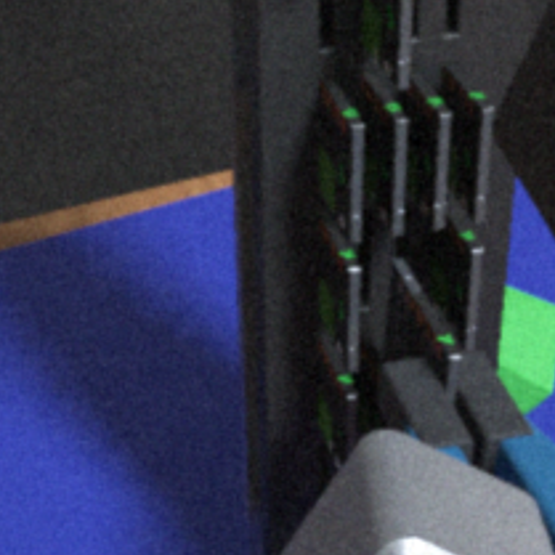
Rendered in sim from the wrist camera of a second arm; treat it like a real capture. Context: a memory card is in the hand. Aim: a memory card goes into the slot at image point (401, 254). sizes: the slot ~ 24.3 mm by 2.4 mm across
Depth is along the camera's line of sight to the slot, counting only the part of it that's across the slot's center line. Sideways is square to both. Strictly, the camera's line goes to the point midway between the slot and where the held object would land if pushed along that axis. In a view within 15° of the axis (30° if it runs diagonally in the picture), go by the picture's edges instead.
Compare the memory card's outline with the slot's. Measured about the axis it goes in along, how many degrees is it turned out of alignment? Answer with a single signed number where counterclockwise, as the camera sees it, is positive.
-3.1 degrees

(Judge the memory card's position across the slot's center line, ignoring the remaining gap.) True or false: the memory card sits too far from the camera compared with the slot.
True

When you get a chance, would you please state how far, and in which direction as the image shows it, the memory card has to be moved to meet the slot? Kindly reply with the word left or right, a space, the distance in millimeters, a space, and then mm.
right 7.2 mm

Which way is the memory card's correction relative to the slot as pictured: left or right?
Right

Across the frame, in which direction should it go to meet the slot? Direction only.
right
